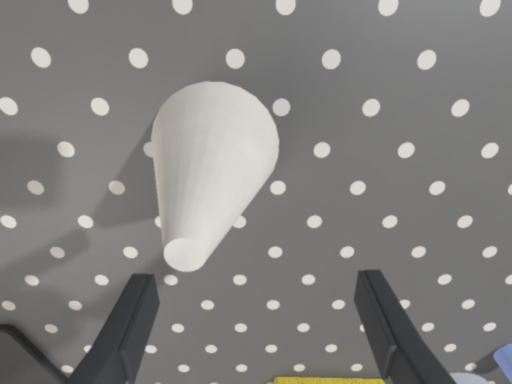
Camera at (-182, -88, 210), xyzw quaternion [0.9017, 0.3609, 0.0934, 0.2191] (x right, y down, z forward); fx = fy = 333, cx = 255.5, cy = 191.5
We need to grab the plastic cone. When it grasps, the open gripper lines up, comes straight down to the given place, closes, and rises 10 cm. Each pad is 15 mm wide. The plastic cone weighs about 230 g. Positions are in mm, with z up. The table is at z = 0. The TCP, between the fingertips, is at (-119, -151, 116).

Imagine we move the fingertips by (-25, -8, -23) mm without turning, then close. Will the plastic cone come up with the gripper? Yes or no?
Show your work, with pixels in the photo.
Open fingertips: (110, 228) and (288, 225)
Their height above the table: 93 mm
Way in: clear.
The fingers overlap it by 20 mm from their tips.
Width at the pads: 26 mm
Once gripped, the pads press on it about 15° from head-on.
Weight: about 230 g
Center of mass: (209, 167), 1 mm horizontally from the middle of where it's gripped
The pads can hold that.
Answer: Yes
